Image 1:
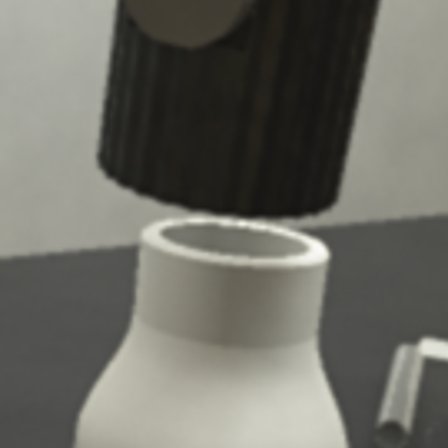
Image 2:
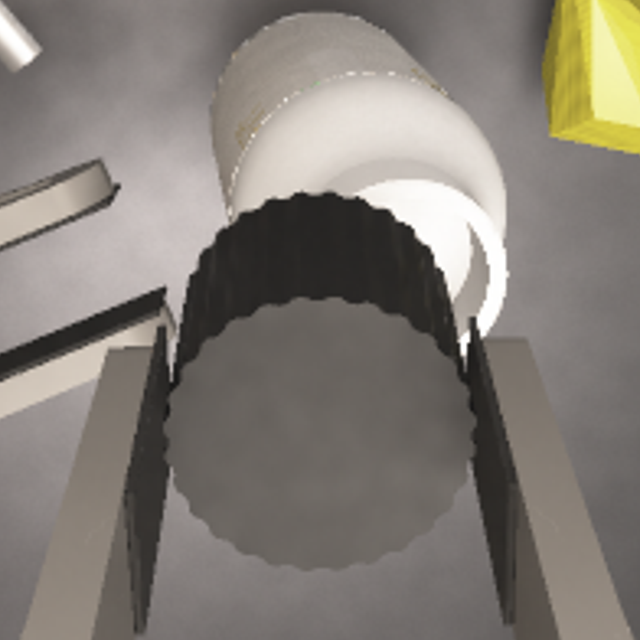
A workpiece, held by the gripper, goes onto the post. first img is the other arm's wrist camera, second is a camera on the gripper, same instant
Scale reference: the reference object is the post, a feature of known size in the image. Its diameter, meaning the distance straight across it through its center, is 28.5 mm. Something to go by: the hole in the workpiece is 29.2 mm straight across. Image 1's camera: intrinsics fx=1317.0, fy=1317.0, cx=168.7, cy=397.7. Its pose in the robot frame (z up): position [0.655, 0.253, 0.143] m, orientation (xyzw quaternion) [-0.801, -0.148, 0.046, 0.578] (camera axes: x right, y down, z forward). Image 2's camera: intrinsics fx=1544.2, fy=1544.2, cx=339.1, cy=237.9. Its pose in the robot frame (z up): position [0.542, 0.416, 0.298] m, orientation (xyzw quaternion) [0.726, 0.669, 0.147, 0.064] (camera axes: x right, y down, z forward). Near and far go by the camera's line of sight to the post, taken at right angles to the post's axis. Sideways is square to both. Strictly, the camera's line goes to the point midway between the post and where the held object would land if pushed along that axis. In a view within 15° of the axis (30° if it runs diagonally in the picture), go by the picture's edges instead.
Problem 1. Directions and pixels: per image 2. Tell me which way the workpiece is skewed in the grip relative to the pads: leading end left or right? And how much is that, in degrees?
0°
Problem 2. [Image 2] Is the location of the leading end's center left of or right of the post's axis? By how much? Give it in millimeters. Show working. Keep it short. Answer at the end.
Leading end at [317, 315], post at [405, 281]
Gap along the axis ≈ 11.3 mm
Pushed straight on, it lands at [307, 287]
Its miss has a component of 92.3 px left
Scale that way ≈ 7.37 px/mm
Offset = 92.3 / 7.37 = 12.5 mm
Answer: Left, 12.5 mm
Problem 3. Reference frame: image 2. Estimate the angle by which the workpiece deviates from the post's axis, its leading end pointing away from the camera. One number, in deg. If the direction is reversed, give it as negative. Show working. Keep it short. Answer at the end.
Leading end at [317, 315]
30 mm back along its center line: [320, 431]
If it were straight, that would be at [348, 407]
The difference has a component of 11.3 px away from the camera
At about 8.31 px/mm, that's 11.3 / 8.31 = 1.4 mm
Its back end leans asin(1.4 / 30) = 3° that way, so its leading end points toward the camera
Answer: -3
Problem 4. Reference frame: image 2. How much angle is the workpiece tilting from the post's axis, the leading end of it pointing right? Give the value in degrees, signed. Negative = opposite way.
8
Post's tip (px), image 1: [235, 239]
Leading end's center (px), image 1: [217, 177]
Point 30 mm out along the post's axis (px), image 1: [258, 36]
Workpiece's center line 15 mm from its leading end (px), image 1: [235, 71]
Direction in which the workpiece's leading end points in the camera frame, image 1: [-0.15, 0.88, 0.45]
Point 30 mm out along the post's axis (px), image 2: [448, 361]
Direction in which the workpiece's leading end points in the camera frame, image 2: [-0.02, -0.38, 0.93]
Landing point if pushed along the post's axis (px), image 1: [208, 255]
